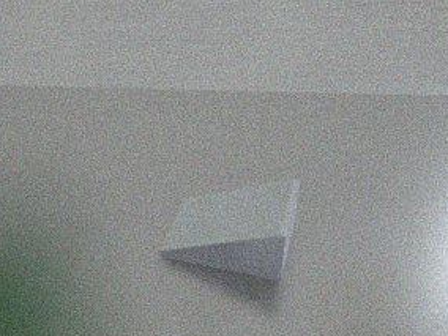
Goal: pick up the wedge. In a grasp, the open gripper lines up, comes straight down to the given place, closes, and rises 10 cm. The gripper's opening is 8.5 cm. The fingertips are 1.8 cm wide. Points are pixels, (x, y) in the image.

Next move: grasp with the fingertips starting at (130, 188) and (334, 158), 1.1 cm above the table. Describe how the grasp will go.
The fingers miss it, and close on air.
